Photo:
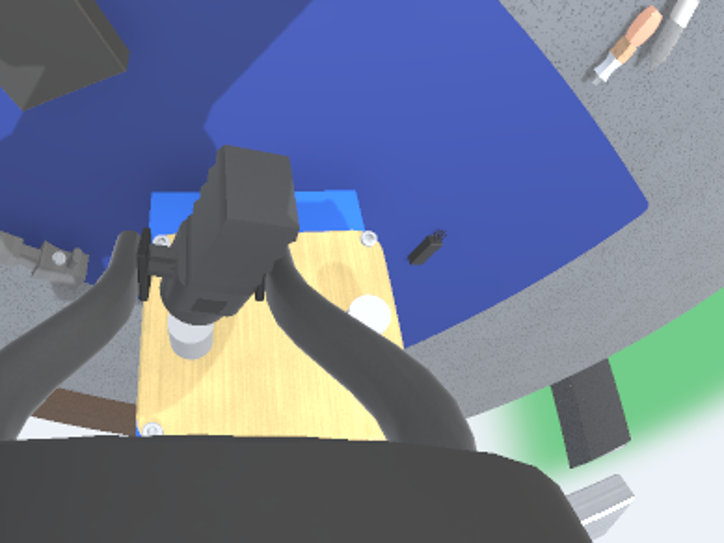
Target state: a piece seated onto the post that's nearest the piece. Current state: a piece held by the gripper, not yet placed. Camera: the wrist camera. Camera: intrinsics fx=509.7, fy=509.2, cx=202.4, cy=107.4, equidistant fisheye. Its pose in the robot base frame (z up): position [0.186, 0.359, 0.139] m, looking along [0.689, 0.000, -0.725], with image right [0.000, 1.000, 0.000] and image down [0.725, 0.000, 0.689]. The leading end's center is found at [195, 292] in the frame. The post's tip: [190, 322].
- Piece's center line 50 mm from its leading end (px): [260, 186]
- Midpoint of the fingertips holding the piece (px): [201, 250]
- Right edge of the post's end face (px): [213, 321]
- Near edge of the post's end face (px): [191, 343]
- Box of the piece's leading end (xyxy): [159, 260, 230, 326]
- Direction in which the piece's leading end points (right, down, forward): [-0.27, 0.70, 0.66]
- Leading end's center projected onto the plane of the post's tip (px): [196, 317]
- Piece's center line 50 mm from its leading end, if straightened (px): [192, 181]

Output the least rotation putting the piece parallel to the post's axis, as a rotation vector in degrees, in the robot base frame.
[0, 0, 16]

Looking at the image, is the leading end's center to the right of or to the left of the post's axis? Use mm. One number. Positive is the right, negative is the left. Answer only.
1.8

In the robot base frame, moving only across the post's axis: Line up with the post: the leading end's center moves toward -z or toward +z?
+z

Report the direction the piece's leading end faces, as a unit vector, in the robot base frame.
[0.96, -0.27, 0.00]
